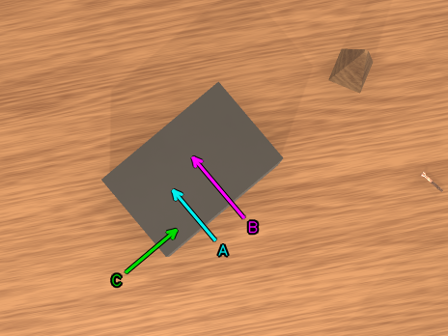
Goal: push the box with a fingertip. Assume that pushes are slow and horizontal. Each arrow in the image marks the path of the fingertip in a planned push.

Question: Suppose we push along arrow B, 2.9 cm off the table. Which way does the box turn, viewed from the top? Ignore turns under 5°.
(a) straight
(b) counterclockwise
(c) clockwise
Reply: b
